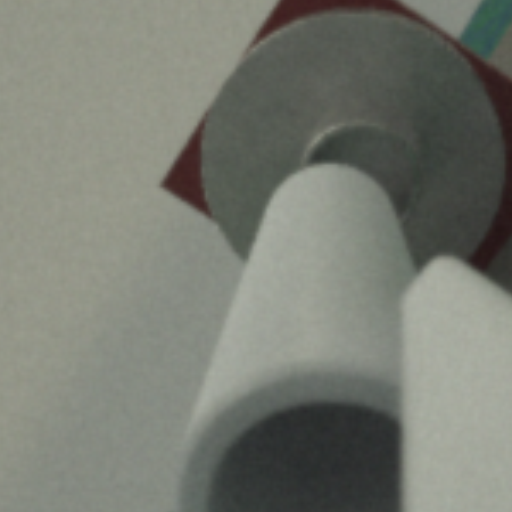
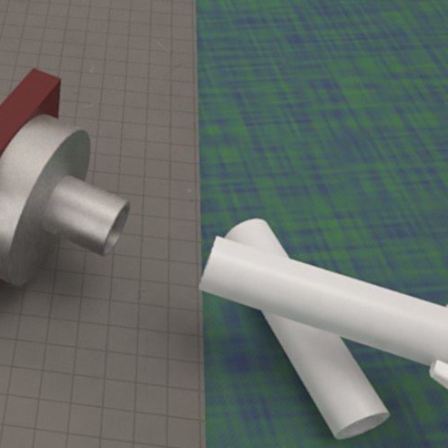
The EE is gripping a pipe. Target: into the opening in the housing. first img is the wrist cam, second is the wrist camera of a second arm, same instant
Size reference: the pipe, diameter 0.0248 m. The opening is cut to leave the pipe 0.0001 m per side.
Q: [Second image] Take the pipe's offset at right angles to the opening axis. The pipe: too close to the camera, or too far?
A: Too close
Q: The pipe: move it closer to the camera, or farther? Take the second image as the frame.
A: Farther
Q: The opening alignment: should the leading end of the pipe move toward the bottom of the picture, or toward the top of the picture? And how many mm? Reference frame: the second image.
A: down, 3 mm
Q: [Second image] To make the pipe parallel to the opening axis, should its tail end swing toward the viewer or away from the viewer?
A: toward
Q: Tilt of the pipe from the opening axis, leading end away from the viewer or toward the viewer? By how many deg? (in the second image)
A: toward, 4.6 deg
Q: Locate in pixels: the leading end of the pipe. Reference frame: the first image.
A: [330, 230]
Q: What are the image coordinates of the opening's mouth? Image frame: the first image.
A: [359, 183]
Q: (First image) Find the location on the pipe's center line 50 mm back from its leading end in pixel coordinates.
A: [330, 301]
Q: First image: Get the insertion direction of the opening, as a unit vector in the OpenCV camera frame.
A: [0.09, -0.38, 0.92]
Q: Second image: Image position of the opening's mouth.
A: [117, 229]
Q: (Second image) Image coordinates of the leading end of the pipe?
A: [207, 262]
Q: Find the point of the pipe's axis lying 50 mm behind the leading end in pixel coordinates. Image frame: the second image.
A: [323, 300]
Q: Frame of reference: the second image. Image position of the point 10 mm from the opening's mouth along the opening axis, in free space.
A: [136, 238]
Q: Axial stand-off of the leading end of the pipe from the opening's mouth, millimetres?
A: 44 mm
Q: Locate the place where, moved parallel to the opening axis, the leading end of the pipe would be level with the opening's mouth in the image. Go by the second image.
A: [118, 223]
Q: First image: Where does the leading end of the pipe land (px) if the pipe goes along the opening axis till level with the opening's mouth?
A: [343, 172]
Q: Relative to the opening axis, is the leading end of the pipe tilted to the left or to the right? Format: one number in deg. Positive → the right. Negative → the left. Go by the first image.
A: -4.0
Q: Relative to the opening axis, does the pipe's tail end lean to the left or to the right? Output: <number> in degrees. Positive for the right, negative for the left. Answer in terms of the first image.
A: 4.0
